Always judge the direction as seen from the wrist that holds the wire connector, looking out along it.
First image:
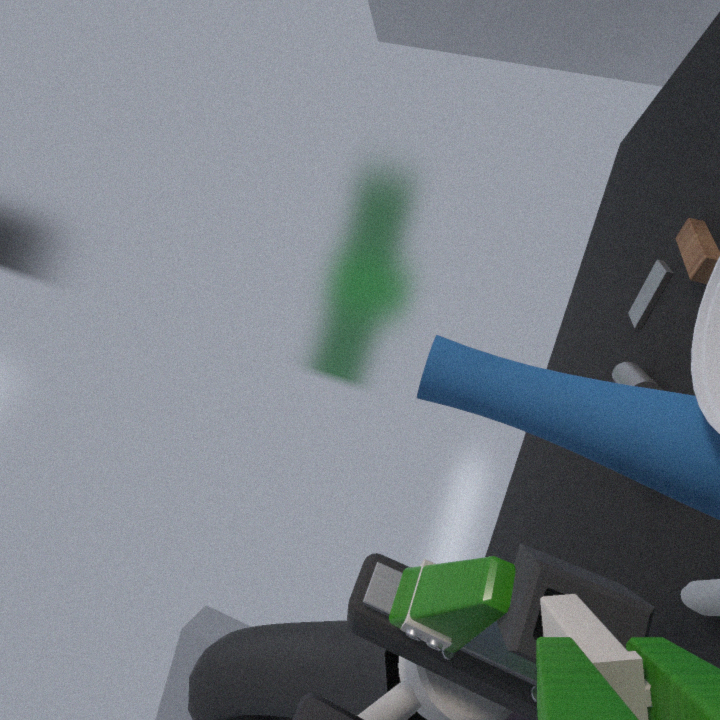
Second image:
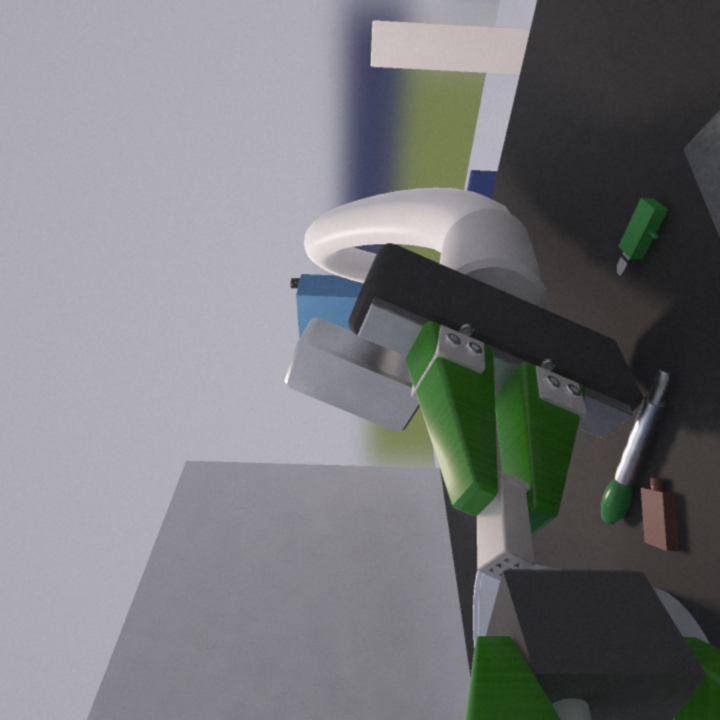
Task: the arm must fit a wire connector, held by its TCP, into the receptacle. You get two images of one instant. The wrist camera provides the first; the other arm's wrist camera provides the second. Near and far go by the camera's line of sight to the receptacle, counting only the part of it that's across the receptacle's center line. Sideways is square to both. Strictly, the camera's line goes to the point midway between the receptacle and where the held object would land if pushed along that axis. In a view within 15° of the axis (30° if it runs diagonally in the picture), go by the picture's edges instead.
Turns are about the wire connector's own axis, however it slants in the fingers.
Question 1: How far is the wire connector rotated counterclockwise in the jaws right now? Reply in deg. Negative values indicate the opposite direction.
+5
